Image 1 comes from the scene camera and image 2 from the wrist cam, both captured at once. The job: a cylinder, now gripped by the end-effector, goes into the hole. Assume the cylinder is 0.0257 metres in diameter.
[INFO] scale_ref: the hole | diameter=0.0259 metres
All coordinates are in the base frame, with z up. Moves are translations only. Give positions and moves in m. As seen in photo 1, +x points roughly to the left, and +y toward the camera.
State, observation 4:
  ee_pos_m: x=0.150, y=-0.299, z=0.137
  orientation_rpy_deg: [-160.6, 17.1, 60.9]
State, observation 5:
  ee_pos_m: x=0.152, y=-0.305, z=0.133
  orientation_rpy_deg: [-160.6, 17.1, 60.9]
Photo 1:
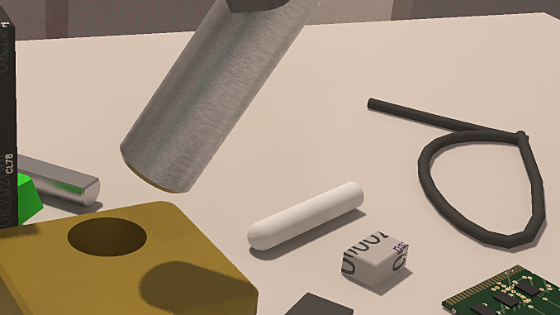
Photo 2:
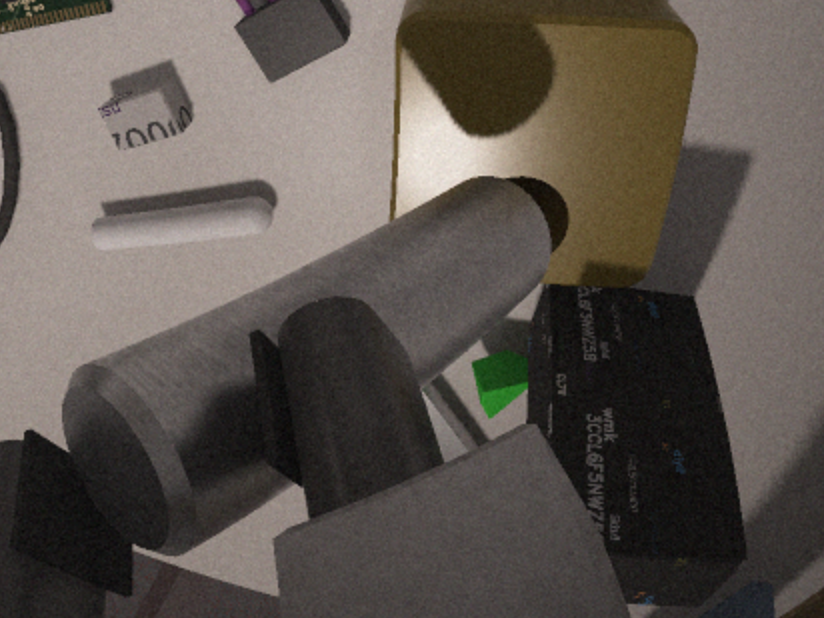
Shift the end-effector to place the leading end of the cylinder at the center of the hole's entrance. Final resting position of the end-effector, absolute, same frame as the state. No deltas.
x=0.166, y=-0.316, z=0.102
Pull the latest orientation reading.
[-160.6, 17.1, 60.9]
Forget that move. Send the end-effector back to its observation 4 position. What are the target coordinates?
x=0.150, y=-0.299, z=0.137
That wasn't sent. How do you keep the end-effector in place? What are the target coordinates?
x=0.152, y=-0.305, z=0.133
